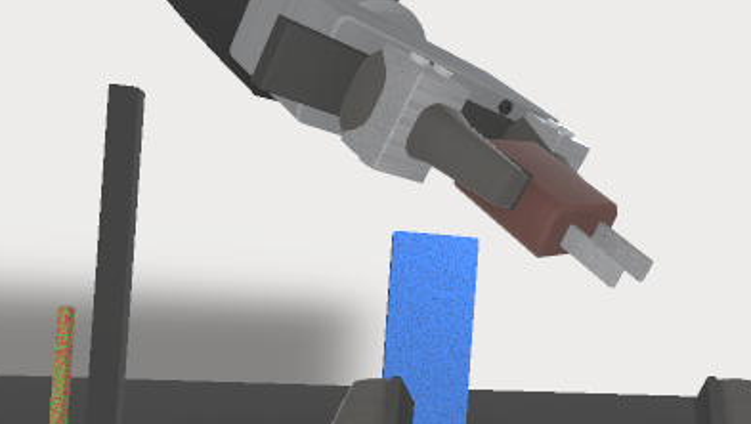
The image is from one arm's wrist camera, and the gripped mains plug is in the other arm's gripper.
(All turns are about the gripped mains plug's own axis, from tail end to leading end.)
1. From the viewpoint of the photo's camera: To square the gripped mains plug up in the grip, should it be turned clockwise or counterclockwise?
Clockwise
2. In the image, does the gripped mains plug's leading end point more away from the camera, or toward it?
Toward
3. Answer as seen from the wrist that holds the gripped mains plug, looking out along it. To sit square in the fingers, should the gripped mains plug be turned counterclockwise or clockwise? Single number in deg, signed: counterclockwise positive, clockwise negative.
12
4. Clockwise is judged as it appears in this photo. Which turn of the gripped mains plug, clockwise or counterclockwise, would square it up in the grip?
Clockwise
